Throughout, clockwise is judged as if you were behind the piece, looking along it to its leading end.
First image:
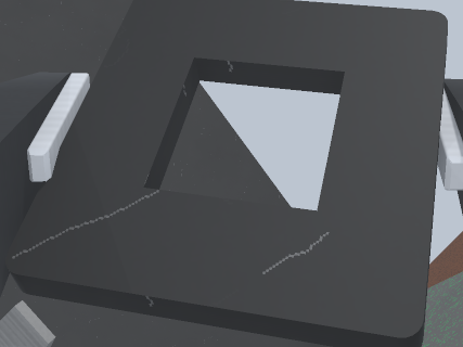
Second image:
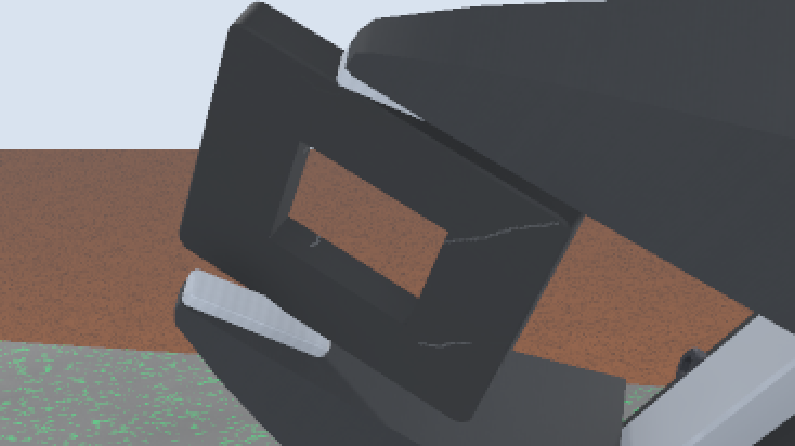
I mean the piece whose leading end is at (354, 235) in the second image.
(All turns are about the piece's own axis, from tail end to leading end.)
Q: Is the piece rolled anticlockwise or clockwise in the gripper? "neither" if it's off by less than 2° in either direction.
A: Clockwise

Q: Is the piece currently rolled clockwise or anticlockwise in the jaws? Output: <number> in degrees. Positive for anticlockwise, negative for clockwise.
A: -11
